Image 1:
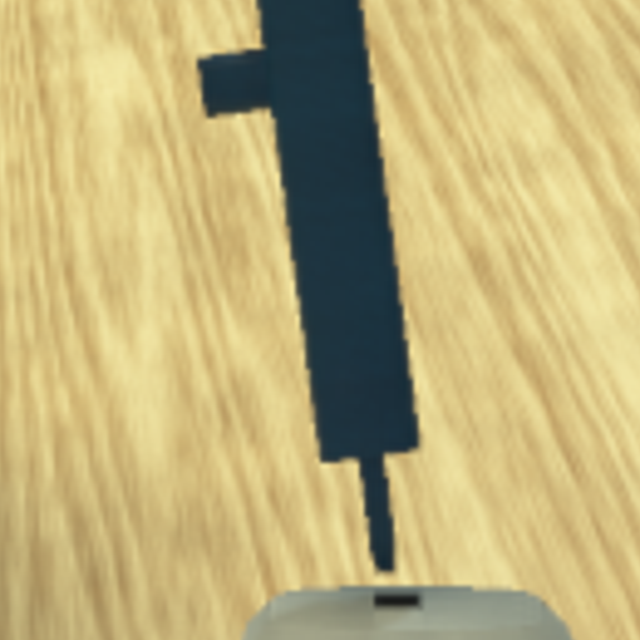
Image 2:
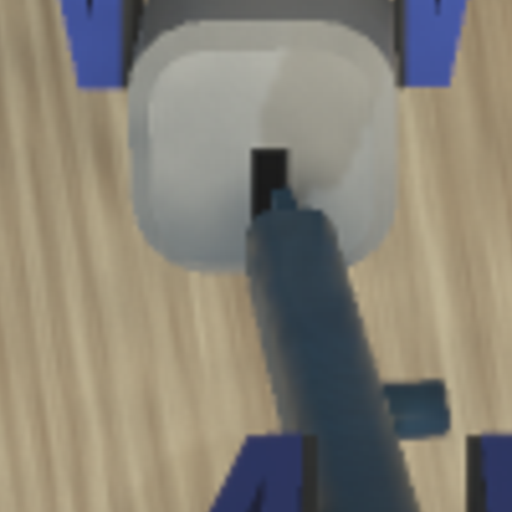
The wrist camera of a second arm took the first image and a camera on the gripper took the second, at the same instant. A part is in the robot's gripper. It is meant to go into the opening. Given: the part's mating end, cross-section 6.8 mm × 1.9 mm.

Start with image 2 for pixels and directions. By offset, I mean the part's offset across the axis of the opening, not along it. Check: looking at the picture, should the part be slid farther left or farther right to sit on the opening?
Farther left
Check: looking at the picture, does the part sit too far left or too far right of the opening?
Too far right
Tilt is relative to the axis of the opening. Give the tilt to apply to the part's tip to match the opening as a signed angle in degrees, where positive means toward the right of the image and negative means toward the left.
+8°
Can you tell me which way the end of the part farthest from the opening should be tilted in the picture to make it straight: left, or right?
Left
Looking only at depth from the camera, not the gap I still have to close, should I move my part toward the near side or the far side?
Toward the near side.
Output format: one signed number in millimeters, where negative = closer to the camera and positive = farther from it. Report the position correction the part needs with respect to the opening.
-1.1
